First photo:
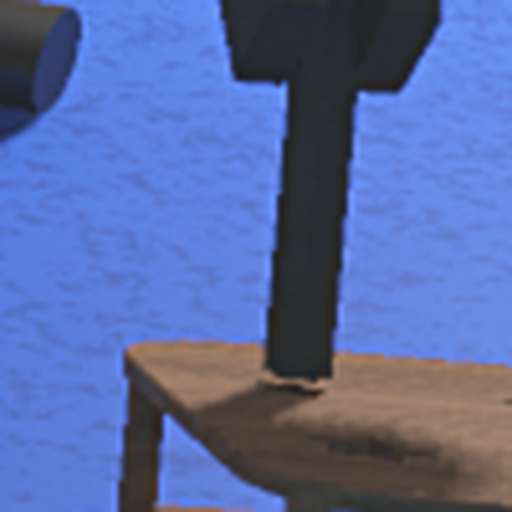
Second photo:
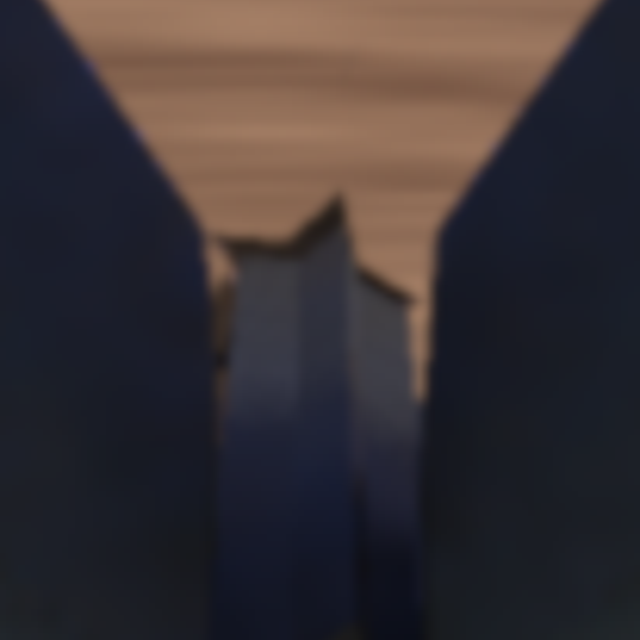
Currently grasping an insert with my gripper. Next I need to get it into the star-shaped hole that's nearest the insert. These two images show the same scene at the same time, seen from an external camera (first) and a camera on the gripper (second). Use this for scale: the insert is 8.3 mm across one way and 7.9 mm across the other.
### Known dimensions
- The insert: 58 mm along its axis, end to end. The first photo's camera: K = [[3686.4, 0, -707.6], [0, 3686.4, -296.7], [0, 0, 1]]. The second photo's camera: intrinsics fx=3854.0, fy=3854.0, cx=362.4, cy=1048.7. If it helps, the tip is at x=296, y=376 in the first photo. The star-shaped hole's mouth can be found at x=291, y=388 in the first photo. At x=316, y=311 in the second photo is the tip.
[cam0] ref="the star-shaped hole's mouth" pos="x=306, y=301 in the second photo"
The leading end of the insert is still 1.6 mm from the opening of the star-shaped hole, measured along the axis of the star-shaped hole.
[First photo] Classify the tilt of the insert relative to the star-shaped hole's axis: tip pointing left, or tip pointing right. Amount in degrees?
0°
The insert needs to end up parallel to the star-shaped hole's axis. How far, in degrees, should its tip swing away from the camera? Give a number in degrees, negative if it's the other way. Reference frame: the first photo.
0
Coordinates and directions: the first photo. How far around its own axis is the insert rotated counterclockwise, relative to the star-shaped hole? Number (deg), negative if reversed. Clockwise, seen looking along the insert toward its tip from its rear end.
-1
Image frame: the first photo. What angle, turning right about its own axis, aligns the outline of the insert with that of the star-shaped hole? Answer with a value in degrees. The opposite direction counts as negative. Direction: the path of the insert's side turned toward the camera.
1
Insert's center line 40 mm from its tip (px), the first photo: x=325, y=50
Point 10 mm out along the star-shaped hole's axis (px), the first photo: x=298, y=307
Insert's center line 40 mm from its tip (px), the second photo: x=314, y=573
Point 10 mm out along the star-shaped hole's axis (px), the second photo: x=305, y=355
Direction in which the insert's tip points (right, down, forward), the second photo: [-0.01, -0.42, 0.91]
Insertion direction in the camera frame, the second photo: [-0.01, -0.42, 0.91]
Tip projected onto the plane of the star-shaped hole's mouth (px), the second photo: x=316, y=303
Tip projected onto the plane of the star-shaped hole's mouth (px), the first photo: x=295, y=389
